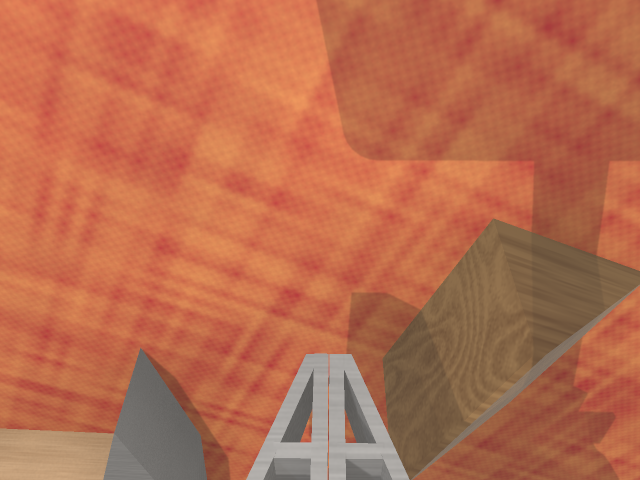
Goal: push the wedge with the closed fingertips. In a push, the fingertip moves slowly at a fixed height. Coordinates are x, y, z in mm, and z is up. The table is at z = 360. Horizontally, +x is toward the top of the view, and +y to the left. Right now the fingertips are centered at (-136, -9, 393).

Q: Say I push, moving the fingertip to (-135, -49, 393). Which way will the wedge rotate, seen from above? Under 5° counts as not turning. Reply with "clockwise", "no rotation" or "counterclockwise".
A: clockwise

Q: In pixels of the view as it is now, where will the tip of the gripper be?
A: (519, 370)

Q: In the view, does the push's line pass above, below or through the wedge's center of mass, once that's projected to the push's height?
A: Above it

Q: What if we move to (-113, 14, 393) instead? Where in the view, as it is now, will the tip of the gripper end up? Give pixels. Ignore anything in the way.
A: (205, 293)

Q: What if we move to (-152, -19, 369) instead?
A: (365, 331)
